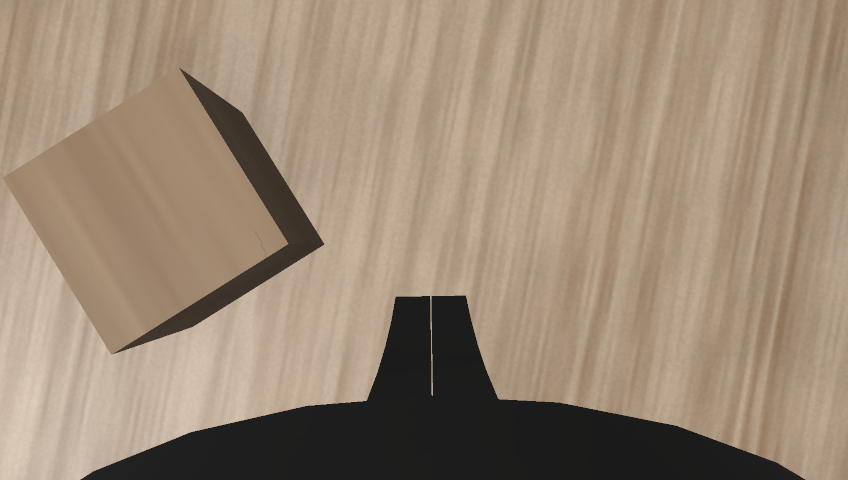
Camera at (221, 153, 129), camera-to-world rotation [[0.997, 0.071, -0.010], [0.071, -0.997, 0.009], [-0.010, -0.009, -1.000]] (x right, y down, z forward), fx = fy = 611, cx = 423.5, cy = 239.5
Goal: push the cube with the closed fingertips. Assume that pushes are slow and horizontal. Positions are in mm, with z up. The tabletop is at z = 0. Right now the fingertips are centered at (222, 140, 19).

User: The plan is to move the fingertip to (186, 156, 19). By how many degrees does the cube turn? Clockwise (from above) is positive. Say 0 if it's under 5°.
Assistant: -22
